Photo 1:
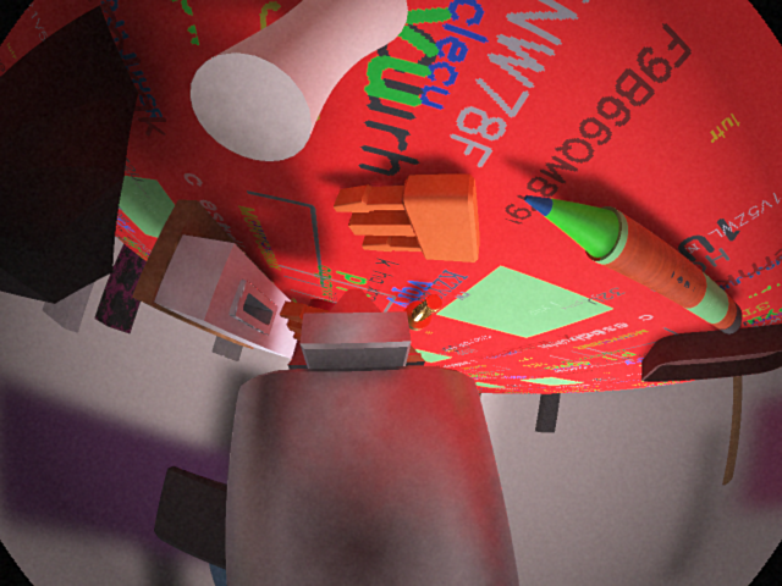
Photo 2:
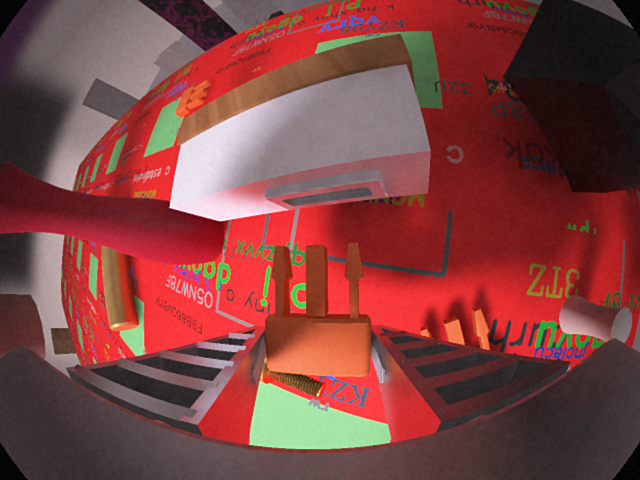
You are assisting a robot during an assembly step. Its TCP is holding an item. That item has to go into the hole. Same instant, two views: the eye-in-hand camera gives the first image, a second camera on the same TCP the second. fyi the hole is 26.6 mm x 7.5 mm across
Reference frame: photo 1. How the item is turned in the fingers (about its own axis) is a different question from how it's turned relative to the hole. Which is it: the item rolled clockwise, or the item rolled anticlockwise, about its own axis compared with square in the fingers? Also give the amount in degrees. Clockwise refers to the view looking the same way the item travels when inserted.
anticlockwise, 11 degrees

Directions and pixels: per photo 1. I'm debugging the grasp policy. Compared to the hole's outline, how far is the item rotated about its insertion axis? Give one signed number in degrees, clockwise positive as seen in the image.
14°

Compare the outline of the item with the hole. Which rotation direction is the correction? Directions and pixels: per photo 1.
Counterclockwise

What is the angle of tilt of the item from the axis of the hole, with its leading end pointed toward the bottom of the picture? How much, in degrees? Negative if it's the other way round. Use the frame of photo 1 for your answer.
0

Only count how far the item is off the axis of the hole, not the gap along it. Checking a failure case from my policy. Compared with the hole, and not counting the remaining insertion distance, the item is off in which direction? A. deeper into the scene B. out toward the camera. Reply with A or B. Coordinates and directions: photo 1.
A

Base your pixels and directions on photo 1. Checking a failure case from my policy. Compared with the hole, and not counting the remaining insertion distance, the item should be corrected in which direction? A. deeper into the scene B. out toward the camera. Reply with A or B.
B
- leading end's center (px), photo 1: x=289, y=321
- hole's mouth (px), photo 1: x=259, y=310
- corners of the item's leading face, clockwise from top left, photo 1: x=285, y=300, x=298, y=326, x=293, y=339, x=279, y=314
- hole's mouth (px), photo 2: x=326, y=197
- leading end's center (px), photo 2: x=316, y=245
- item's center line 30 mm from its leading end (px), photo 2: x=318, y=349
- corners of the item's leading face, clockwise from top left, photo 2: x=274, y=245, x=357, y=242, x=358, y=245, x=281, y=248
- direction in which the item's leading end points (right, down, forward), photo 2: [-0.01, -0.99, 0.14]
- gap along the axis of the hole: 14.1 mm
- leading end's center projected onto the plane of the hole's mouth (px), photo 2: x=316, y=198
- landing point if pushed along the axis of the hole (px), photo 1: x=261, y=313
